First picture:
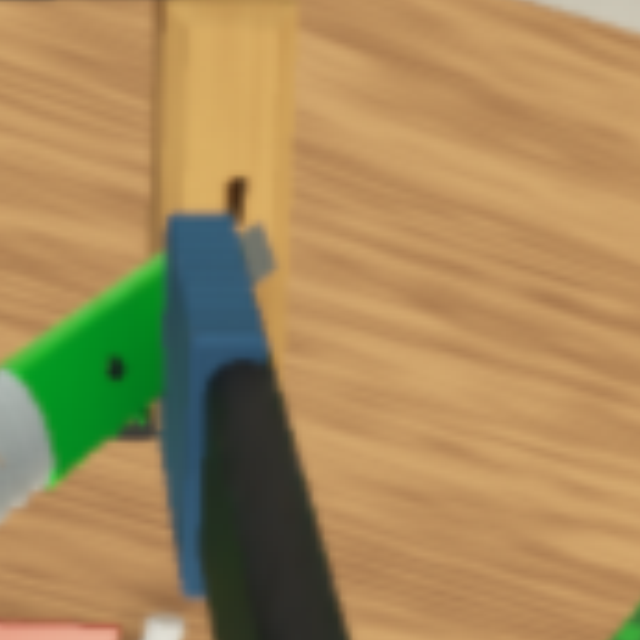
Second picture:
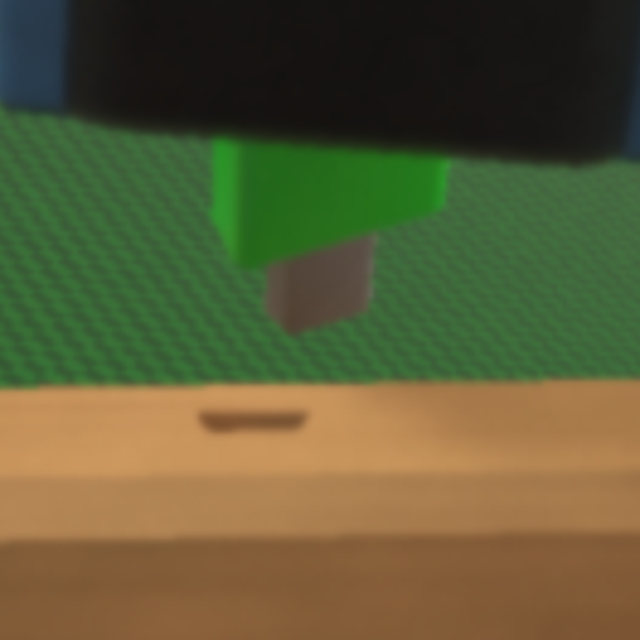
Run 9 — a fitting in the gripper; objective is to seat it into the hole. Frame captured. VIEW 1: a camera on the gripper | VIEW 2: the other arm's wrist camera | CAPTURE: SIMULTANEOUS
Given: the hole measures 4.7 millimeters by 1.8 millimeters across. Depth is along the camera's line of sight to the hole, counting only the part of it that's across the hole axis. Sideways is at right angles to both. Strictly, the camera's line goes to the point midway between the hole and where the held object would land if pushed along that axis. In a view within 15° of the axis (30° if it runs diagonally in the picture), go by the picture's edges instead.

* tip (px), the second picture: (320, 310)
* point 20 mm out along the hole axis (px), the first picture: (263, 272)
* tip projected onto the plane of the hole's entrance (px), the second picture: (322, 399)
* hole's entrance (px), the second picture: (253, 421)
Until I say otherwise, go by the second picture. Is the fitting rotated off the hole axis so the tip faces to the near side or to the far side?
far side
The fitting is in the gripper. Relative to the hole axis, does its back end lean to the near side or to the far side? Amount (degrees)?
30 deg to the near side
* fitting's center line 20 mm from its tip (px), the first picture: (160, 322)
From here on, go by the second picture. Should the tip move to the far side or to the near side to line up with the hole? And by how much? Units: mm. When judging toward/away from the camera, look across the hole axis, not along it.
2 mm to the near side
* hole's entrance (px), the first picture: (235, 201)
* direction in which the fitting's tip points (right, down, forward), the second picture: [-0.05, 0.44, 0.90]
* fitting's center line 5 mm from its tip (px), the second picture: (325, 238)
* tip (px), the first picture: (262, 246)
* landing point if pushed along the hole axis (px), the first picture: (256, 232)
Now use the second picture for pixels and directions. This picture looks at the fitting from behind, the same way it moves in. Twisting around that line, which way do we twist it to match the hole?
Clockwise.
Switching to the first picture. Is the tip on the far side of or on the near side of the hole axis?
far side
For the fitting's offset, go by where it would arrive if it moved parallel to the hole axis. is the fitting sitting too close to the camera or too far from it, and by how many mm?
too far from the camera, 3 mm
